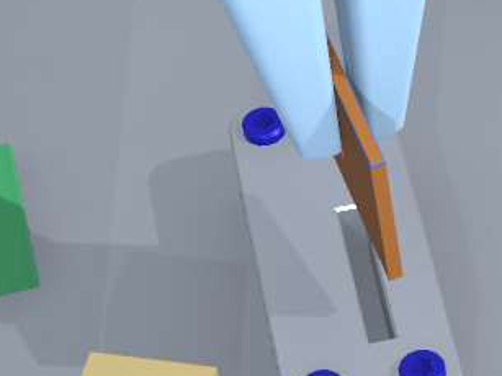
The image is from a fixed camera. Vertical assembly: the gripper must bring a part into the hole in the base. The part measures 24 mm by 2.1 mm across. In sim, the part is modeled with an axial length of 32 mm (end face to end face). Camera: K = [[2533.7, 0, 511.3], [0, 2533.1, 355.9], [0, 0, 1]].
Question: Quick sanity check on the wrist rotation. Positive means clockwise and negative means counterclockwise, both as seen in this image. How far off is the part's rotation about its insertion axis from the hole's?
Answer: -9.6°
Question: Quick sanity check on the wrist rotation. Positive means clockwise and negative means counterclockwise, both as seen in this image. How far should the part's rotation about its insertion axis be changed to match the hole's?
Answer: 9.6°
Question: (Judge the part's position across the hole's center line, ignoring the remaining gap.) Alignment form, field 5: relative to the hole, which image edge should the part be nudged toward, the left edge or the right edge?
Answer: Left edge
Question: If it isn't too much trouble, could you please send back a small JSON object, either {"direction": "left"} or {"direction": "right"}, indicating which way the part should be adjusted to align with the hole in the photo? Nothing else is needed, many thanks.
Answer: {"direction": "left"}
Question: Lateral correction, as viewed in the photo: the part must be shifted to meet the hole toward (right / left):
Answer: Left
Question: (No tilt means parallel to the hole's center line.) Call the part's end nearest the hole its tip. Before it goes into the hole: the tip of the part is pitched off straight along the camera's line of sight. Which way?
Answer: Away from the lens
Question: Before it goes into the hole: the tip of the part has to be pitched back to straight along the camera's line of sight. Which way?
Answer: Toward the lens
